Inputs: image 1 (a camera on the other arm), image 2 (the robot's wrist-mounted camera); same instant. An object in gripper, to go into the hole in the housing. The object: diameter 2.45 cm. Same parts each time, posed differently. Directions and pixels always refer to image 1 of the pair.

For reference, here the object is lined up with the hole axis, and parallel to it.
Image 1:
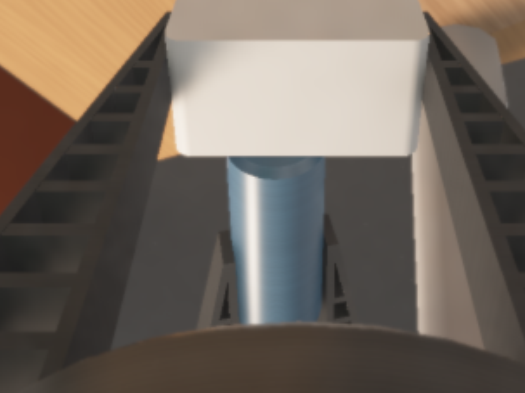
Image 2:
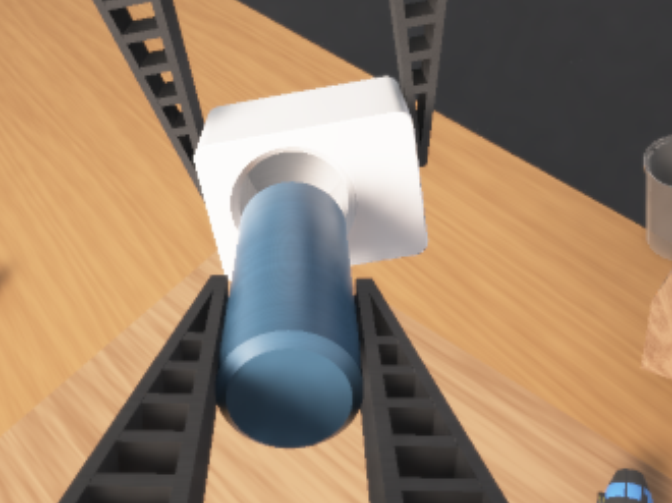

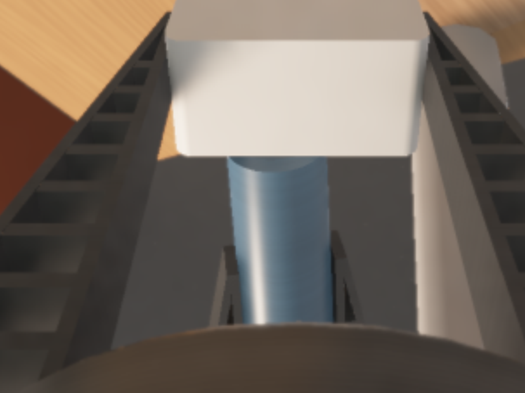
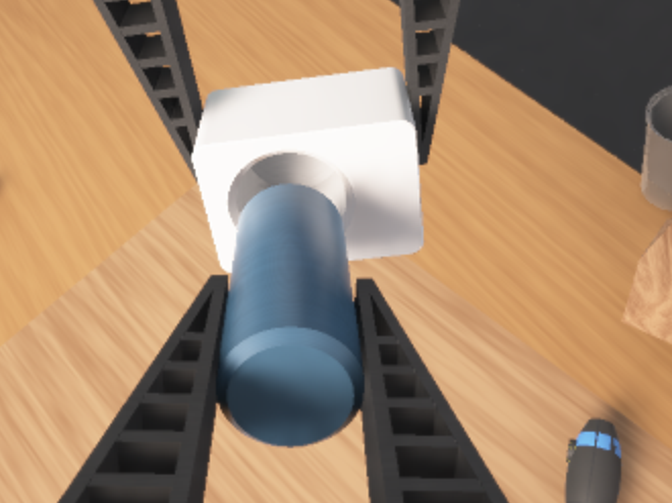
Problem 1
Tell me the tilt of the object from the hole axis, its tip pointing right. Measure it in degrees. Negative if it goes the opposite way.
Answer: -2
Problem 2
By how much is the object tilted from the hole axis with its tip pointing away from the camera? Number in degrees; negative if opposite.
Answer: 10
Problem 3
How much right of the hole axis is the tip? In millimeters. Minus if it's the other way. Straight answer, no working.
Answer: 0.1
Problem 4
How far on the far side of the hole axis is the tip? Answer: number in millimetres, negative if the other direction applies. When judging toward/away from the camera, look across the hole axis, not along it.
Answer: -0.3
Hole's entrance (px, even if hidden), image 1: [275, 102]
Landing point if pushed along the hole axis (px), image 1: [275, 102]

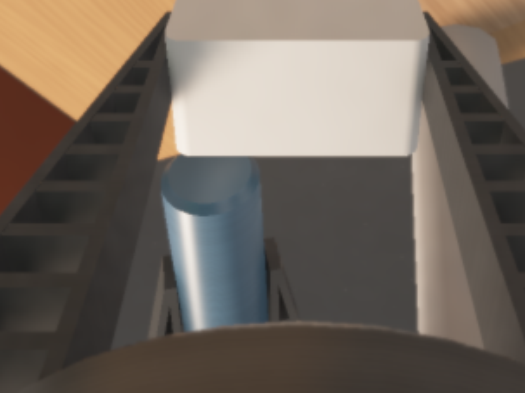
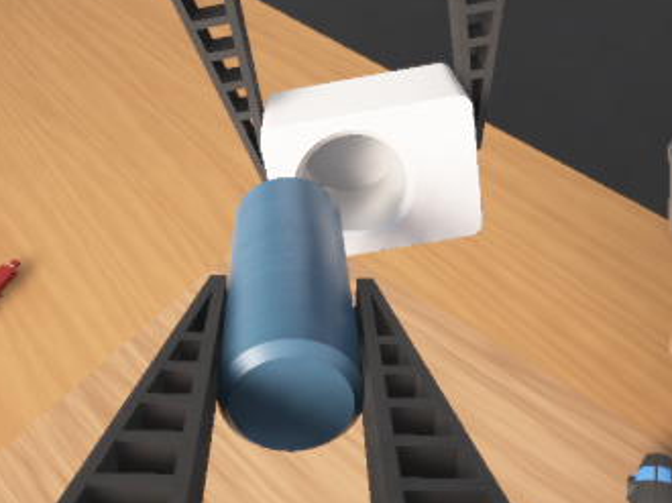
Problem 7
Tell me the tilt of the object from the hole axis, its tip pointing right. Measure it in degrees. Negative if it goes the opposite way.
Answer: -1
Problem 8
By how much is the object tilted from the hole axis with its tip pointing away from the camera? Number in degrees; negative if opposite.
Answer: -3
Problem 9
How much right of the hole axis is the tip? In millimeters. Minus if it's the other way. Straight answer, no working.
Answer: -16.5
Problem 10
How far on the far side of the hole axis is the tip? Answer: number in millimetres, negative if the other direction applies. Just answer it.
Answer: -1.4
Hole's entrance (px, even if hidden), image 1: [275, 102]
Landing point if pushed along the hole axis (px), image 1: [205, 110]

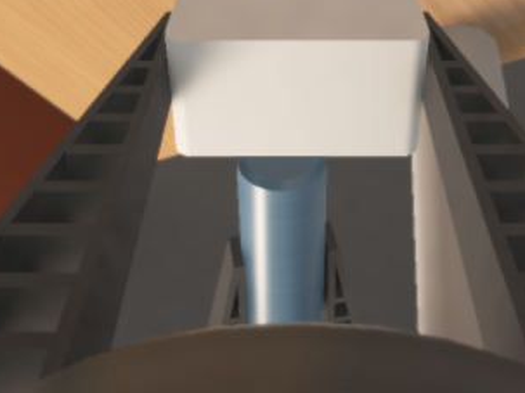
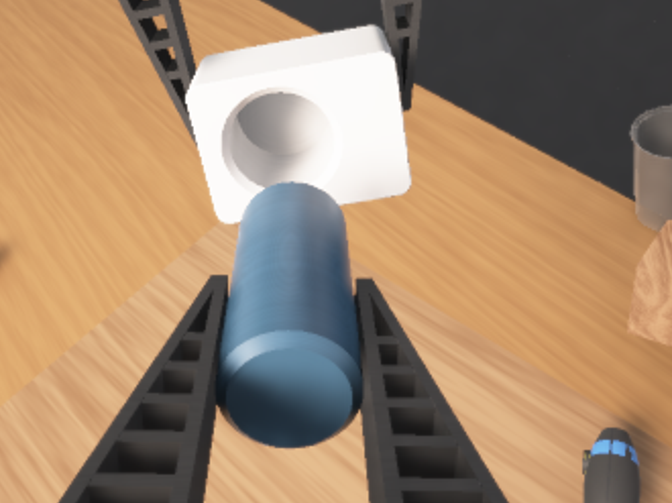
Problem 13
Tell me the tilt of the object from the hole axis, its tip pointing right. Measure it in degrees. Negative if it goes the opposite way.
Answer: 0
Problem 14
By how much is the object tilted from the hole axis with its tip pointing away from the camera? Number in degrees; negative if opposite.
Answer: 0
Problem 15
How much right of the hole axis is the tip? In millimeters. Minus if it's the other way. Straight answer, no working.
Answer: 1.5
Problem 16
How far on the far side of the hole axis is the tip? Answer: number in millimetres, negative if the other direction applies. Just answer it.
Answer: 10.6
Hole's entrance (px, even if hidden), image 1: [275, 102]
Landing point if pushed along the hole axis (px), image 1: [280, 76]

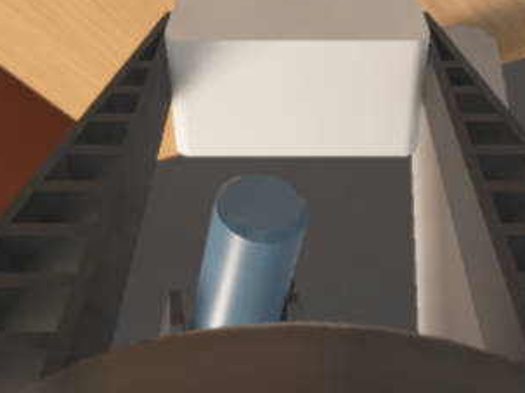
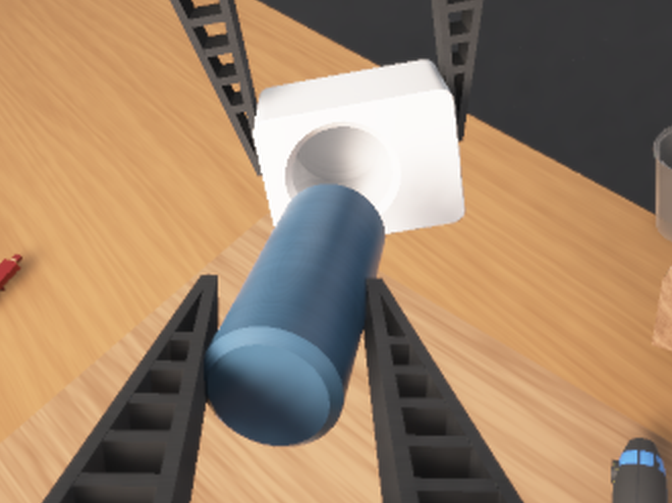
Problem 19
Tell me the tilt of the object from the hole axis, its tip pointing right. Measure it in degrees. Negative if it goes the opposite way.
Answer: 12
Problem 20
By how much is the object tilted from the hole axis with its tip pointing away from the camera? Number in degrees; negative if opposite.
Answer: 2
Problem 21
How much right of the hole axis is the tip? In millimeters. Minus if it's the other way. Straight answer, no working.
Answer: -3.5
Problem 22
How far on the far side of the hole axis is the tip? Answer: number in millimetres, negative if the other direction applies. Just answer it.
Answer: -0.7
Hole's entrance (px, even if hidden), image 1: [275, 102]
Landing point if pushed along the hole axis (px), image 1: [260, 104]
